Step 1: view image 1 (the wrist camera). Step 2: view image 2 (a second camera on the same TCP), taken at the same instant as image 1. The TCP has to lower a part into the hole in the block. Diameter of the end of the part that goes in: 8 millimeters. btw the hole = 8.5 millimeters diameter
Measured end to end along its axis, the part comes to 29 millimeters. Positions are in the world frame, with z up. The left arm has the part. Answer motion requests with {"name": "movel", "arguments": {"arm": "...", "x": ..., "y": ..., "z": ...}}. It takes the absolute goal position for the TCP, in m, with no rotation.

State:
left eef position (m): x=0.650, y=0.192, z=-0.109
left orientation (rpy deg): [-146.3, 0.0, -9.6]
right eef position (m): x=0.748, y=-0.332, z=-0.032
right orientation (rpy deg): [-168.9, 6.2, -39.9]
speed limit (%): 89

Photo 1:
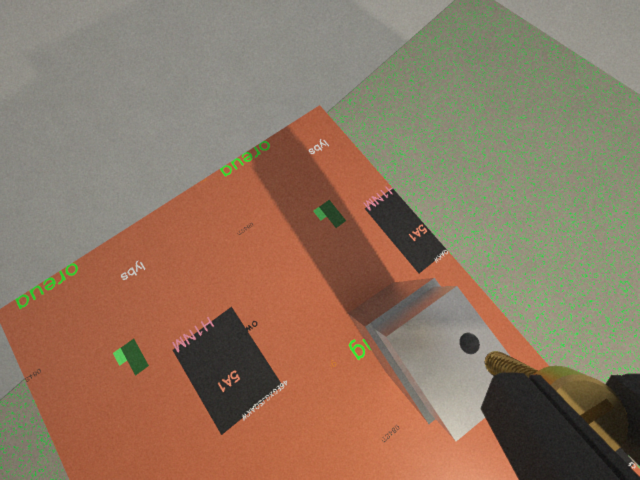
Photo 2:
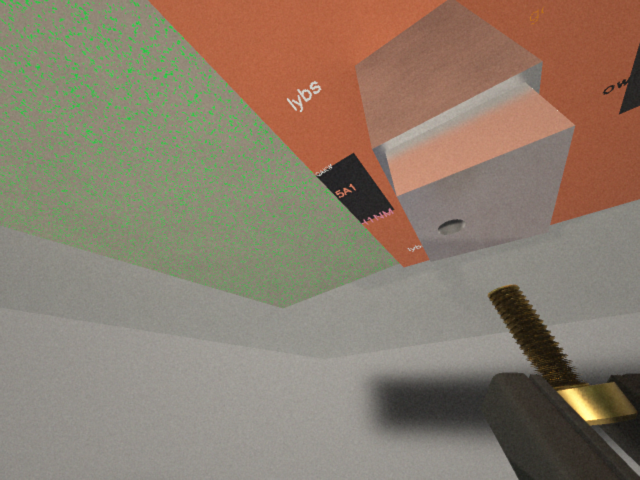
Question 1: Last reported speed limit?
89%

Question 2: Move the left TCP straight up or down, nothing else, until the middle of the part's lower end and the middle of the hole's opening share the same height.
{"name": "movel", "arguments": {"arm": "left", "x": 0.650, "y": 0.192, "z": -0.132}}
